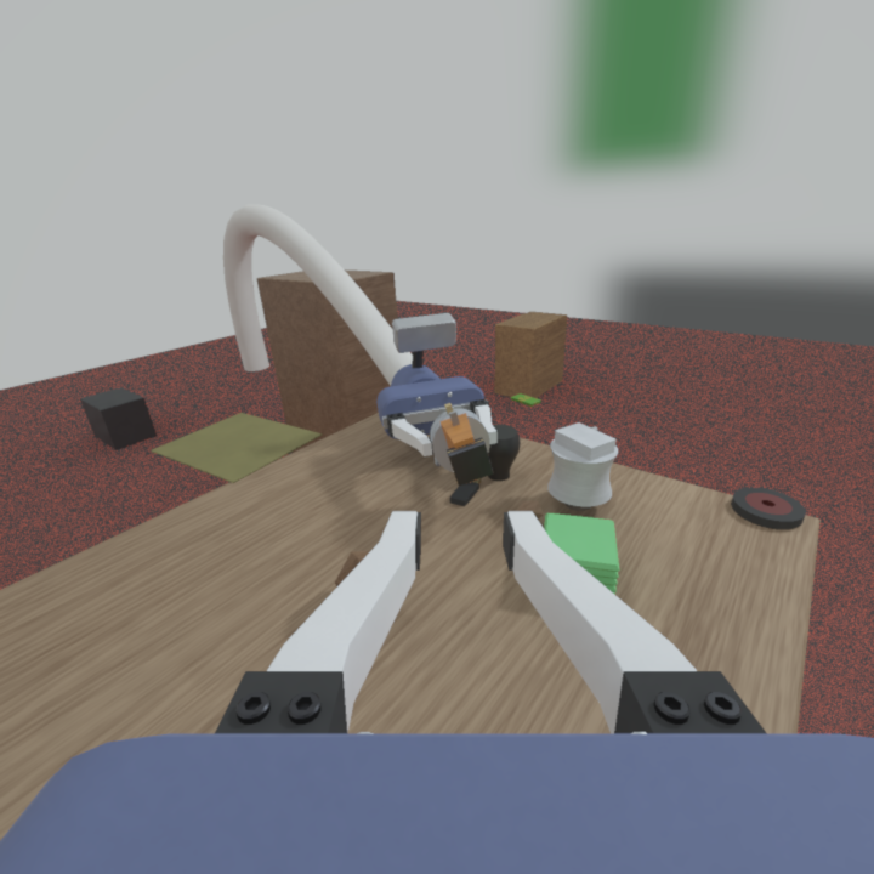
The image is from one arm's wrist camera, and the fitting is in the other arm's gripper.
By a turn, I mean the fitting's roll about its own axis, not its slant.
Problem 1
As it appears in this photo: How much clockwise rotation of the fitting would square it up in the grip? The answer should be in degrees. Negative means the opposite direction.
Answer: +13
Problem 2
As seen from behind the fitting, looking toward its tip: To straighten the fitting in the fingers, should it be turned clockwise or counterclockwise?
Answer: Counterclockwise
